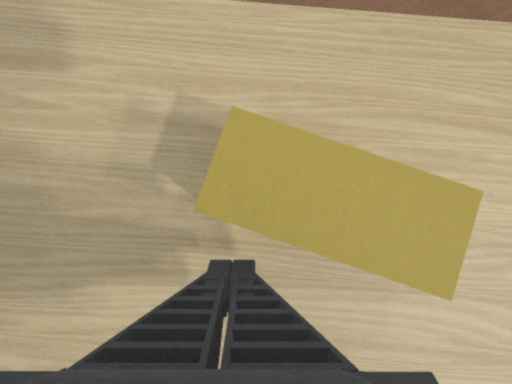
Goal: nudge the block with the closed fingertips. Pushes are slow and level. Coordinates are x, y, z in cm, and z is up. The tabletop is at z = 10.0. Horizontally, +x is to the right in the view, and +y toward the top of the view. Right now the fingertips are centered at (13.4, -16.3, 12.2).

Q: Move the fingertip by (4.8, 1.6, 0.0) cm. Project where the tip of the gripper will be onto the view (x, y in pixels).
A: (346, 226)

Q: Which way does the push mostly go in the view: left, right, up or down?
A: right

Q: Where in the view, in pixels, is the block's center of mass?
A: (324, 202)

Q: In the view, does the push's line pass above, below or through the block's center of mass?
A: Below it

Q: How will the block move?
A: It slides, and turns counterclockwise by about 20° (seen from above).
